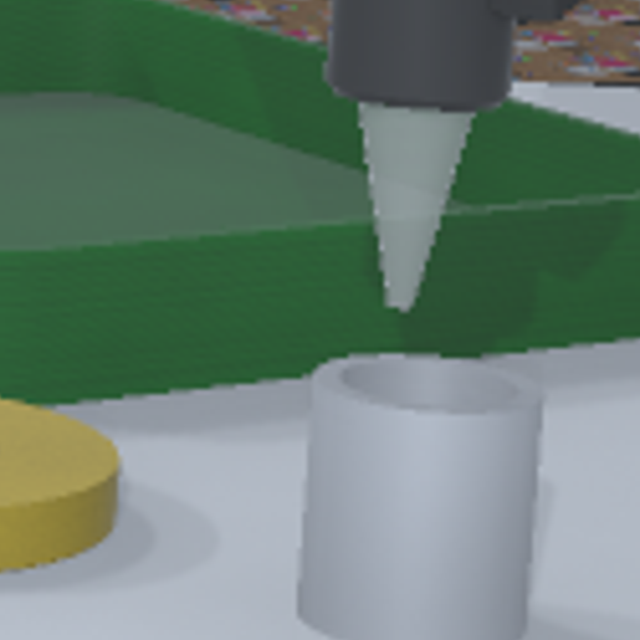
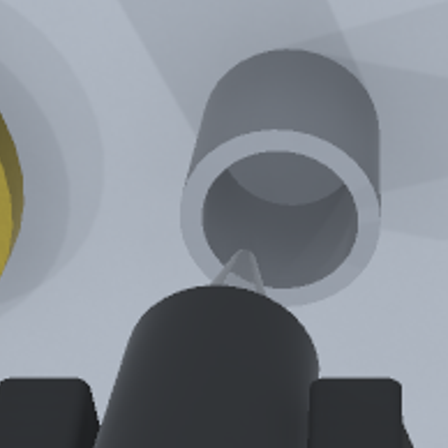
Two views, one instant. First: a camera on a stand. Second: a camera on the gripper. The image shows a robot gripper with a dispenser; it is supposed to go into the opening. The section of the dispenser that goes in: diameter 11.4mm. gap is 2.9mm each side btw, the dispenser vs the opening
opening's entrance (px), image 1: [428, 383]
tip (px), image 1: [399, 306]
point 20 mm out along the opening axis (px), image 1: [444, 177]
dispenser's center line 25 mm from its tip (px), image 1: [420, 47]
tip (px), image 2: [244, 258]
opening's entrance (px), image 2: [280, 222]
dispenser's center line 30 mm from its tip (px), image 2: [211, 426]
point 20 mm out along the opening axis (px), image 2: [268, 321]
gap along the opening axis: 7.0 mm
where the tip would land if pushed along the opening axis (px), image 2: [249, 226]
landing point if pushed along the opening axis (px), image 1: [394, 377]
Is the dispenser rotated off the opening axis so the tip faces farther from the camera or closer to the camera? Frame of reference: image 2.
farther
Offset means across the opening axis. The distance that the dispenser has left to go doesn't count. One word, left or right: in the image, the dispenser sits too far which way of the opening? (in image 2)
left
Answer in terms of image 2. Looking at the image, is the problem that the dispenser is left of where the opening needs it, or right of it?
It's left of it.
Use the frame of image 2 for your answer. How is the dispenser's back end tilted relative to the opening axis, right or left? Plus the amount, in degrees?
left, 1°
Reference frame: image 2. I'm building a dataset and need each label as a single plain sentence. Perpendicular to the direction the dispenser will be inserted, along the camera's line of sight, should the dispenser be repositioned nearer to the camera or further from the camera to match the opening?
It should be repositioned nearer to the camera.
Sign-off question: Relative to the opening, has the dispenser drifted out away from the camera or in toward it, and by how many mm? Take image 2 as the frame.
Out away from the camera, 1.2 mm
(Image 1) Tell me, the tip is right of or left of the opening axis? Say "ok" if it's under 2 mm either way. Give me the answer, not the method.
left
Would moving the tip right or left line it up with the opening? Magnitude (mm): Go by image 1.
right, 3.3 mm
